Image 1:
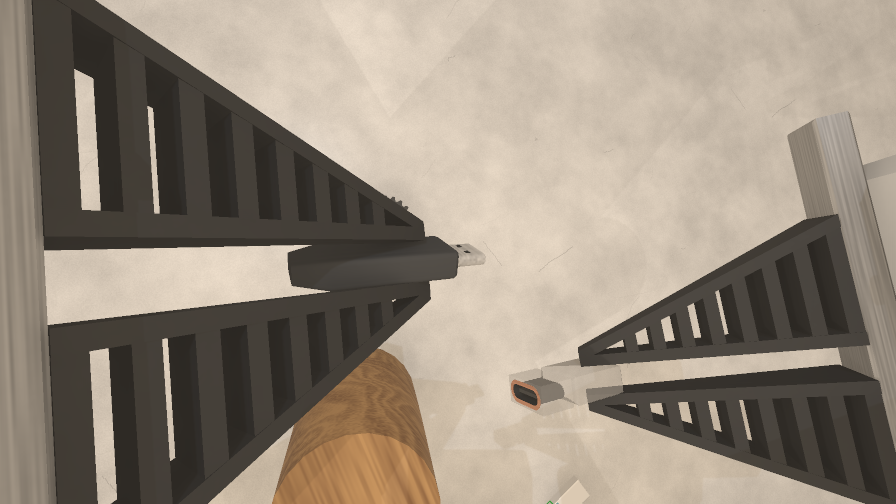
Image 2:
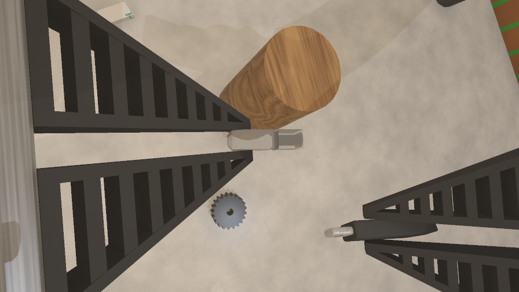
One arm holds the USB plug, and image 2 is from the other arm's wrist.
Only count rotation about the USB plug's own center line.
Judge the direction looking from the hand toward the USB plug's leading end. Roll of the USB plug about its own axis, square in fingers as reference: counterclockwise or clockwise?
clockwise

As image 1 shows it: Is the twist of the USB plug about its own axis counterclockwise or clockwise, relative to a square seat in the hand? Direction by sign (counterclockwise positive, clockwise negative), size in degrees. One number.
-24

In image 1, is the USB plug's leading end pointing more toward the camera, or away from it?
away

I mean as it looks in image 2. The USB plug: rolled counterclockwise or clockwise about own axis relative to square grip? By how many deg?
counterclockwise, 24°

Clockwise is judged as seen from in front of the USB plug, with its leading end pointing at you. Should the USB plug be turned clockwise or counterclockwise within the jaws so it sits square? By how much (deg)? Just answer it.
clockwise, 24°
